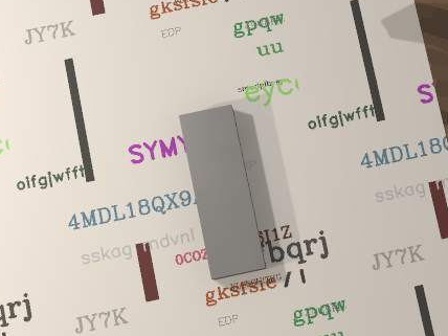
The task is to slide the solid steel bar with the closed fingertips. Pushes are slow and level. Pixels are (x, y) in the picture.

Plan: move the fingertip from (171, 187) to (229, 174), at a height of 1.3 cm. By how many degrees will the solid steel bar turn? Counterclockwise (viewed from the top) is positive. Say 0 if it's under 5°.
-31
